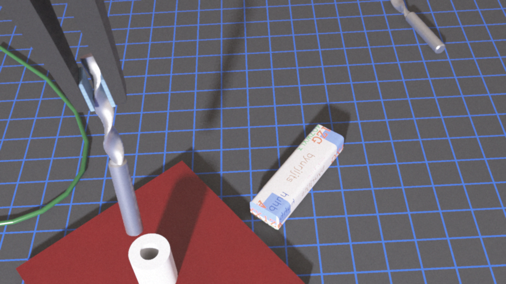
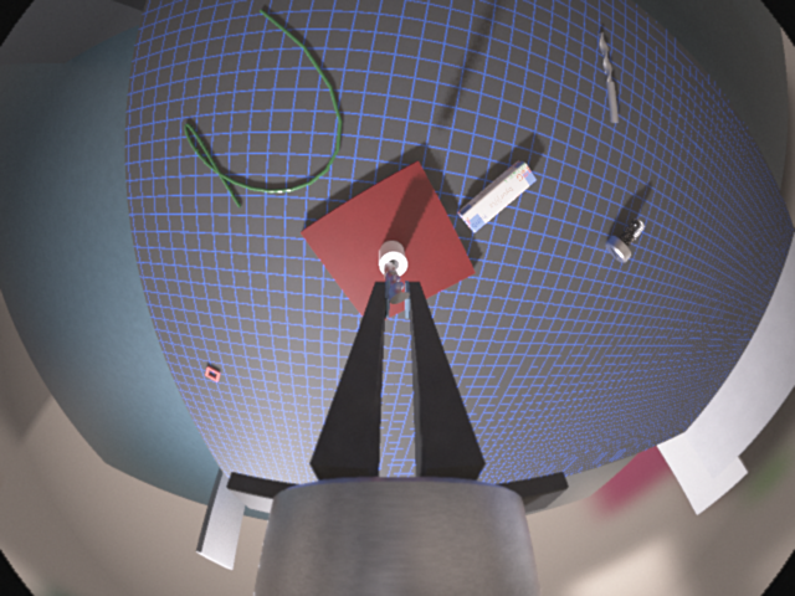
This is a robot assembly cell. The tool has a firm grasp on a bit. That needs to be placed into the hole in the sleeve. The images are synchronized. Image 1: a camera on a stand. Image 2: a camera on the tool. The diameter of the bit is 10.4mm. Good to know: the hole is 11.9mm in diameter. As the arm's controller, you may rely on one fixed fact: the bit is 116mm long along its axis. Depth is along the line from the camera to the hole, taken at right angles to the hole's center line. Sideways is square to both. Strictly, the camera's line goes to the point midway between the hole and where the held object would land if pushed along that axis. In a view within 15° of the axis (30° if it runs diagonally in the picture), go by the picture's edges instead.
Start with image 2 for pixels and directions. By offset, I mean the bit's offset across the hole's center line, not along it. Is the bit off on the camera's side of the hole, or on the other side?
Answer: the camera's side
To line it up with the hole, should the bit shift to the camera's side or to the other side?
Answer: the other side
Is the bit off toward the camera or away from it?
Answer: toward
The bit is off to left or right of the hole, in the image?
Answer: Left
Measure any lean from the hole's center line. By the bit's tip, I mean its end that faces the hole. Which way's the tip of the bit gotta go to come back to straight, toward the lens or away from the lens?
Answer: Toward
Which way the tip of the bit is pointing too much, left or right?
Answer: It points too much to the left.
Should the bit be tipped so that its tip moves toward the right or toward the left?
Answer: Its tip should move toward the right.
